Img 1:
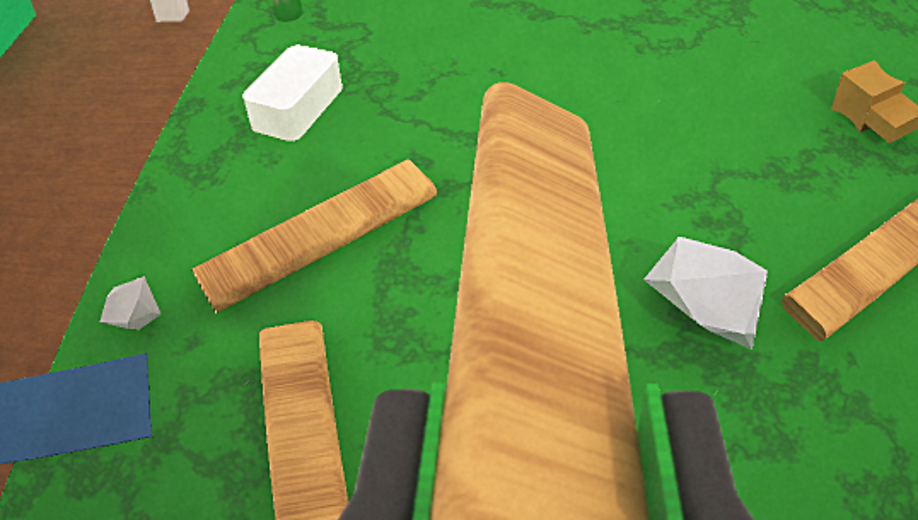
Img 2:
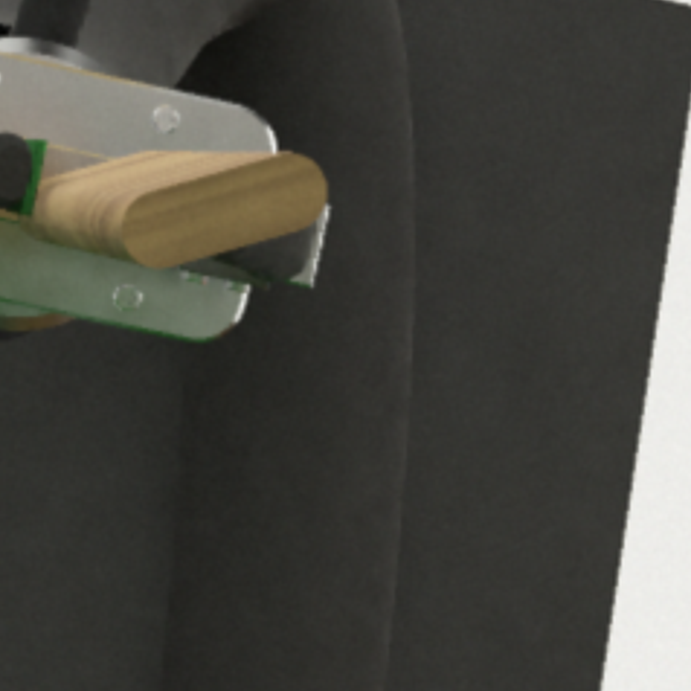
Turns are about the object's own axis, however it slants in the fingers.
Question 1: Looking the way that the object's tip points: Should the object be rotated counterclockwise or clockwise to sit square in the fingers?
Counterclockwise
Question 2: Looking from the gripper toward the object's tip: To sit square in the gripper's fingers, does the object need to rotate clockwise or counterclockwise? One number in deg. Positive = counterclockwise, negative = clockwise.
28
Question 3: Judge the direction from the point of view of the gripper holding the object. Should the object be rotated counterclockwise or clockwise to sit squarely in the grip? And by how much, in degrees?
Counterclockwise, 28 deg
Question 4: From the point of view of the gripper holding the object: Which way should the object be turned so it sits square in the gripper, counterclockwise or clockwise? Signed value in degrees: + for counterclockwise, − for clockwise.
28
